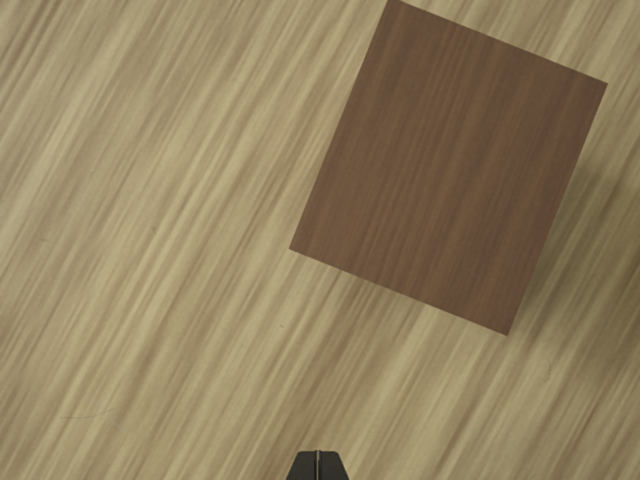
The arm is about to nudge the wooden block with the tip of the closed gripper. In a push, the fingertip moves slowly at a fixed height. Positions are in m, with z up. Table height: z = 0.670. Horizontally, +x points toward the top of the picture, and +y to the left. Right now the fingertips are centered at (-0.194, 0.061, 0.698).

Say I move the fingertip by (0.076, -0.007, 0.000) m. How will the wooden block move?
It slides, and turns clockwise by about 30° (seen from above).
